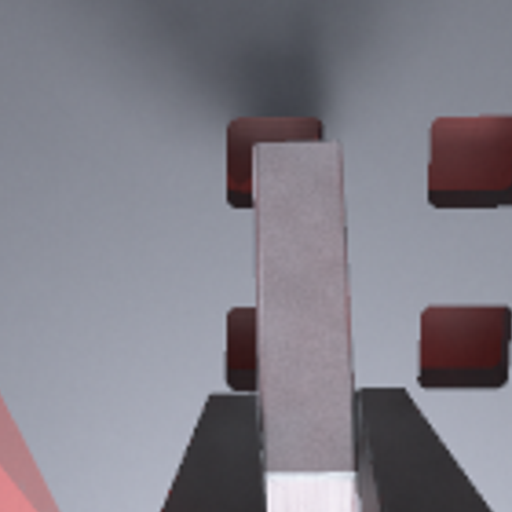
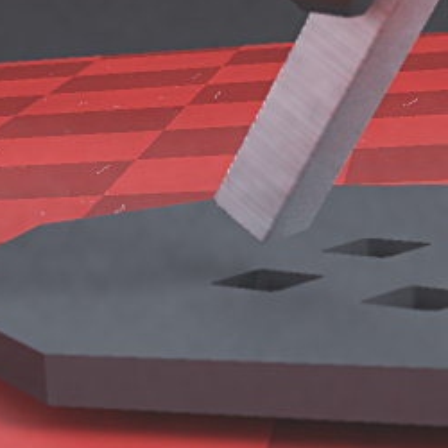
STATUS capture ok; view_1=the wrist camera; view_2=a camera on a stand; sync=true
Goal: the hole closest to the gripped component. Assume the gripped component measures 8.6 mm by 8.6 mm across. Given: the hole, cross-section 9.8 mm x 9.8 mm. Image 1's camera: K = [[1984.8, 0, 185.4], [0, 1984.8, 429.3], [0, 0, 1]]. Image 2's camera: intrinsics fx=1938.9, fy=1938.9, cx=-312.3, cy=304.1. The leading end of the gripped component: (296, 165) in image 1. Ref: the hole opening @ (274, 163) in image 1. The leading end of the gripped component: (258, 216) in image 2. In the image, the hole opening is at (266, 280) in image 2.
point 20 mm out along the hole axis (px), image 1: (285, 231)
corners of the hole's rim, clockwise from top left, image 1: (226, 117), (323, 117), (321, 208), (226, 209)
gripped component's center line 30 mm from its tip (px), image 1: (306, 430)
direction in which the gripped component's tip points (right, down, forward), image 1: [0.00, -0.87, 0.49]
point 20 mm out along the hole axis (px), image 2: (258, 110)
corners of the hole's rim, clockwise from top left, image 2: (205, 284), (259, 268), (328, 275), (273, 292)
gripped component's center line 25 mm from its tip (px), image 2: (354, 41)
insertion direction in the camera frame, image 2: [0.10, 0.97, 0.20]
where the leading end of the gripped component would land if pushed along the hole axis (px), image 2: (261, 275)
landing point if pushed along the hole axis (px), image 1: (292, 143)
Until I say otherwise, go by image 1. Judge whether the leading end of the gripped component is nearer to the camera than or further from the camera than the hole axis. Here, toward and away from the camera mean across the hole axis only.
nearer
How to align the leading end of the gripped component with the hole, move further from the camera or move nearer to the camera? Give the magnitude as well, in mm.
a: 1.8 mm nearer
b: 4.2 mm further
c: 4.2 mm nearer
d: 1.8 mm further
d
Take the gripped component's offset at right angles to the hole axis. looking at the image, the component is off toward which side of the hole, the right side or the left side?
the right side
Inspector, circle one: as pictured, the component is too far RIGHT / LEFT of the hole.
Right
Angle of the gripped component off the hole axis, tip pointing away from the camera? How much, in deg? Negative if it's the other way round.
-34
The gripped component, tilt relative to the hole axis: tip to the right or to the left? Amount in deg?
right, 6°
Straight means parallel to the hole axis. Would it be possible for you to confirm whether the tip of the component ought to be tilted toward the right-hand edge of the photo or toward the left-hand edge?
It ought to be tilted toward the left-hand edge.
